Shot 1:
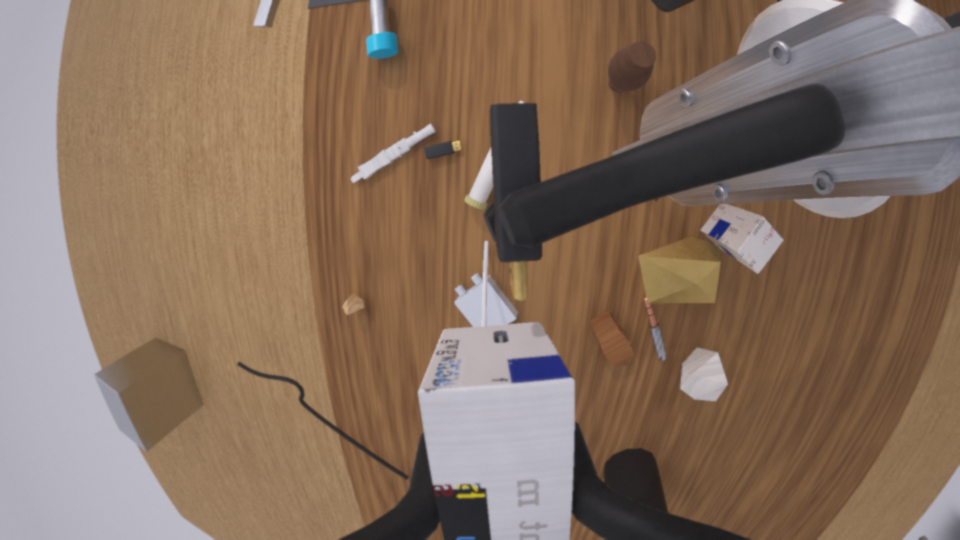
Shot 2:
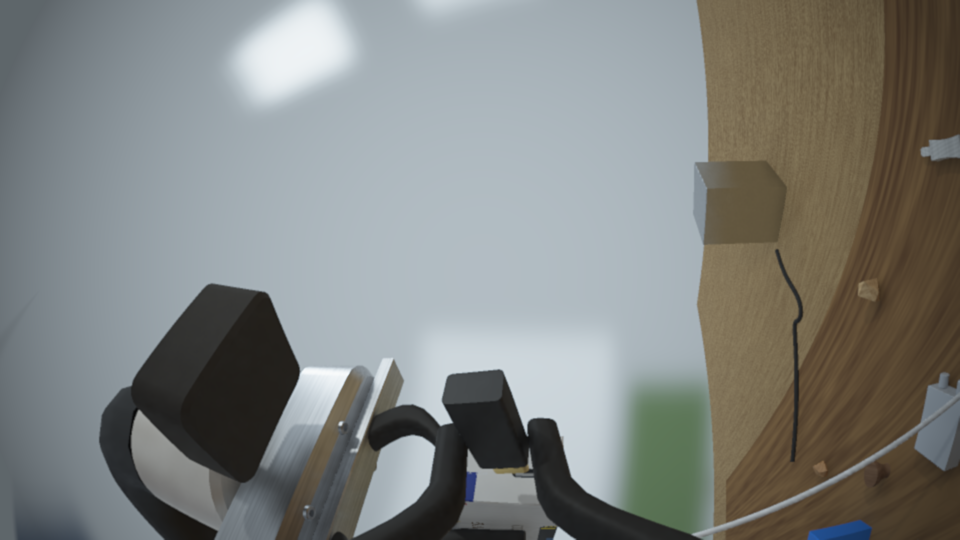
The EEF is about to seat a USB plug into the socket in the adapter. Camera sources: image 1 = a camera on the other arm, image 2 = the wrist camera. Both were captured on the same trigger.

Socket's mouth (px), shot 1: (500, 336)
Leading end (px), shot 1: (519, 291)
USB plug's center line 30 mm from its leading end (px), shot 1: (511, 115)
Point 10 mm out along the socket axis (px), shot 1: (497, 284)
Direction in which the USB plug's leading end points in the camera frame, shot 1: [0.06, 0.95, 0.31]
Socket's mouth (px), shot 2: (528, 473)
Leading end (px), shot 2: (511, 469)
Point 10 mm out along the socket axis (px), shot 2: (530, 454)
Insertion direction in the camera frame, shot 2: [0.06, 0.84, 0.53]
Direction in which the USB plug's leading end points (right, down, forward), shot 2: [0.26, 0.82, 0.51]
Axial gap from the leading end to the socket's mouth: 0.91 cm
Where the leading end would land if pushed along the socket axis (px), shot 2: (511, 485)
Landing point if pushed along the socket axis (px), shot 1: (522, 341)
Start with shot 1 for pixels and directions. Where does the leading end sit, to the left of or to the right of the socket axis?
Right
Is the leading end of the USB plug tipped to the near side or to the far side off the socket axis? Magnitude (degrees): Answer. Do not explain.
Far side, 11.8 degrees
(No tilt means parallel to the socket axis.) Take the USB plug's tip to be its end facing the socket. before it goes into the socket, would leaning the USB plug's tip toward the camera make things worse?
no
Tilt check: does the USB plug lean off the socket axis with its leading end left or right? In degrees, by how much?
Left, 1.7 degrees
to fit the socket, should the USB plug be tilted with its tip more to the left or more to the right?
right
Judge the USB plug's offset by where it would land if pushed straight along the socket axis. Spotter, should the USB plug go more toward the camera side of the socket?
No
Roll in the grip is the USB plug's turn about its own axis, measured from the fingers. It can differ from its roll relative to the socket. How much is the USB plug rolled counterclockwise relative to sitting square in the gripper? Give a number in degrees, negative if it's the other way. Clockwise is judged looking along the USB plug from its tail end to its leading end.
-7.5
